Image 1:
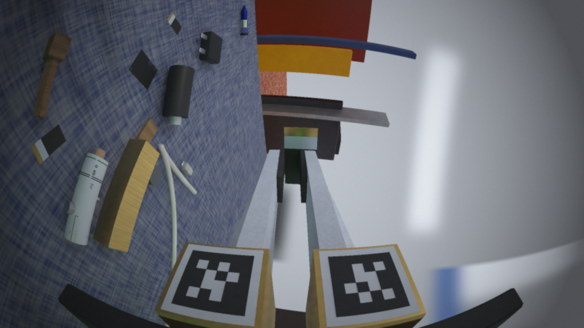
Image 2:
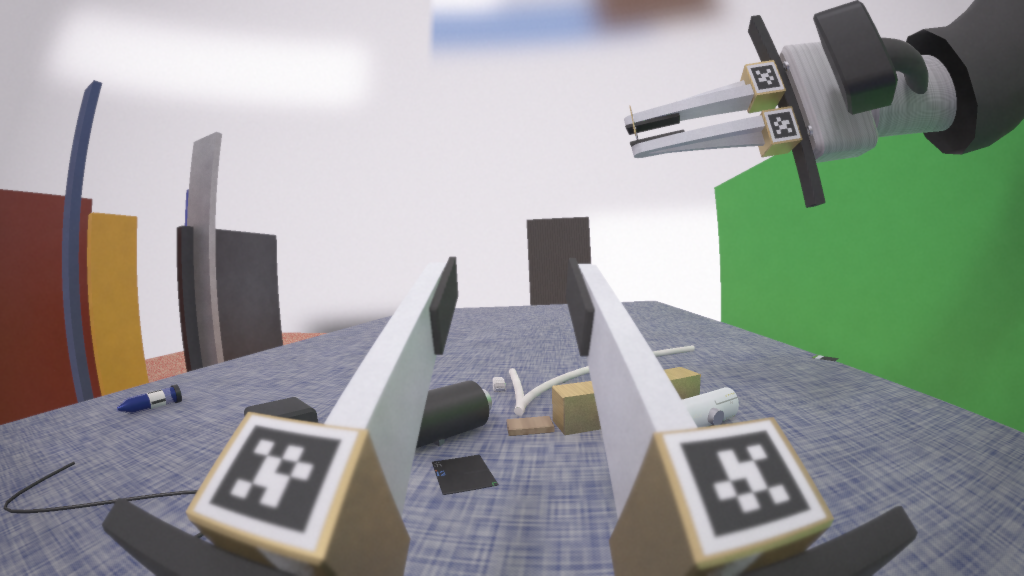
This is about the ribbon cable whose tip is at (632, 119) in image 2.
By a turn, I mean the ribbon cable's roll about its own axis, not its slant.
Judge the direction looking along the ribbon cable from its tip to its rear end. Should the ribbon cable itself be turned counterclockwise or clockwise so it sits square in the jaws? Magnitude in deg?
4.9° counterclockwise

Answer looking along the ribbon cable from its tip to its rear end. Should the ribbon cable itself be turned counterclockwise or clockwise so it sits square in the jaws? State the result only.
Counterclockwise

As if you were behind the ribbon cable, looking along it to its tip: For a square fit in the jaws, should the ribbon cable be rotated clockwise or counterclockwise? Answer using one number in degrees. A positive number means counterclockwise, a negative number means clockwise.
-4.9

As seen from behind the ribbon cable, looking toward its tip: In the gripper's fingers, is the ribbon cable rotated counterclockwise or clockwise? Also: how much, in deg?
4.9° counterclockwise

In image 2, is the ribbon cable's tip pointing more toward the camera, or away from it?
Toward
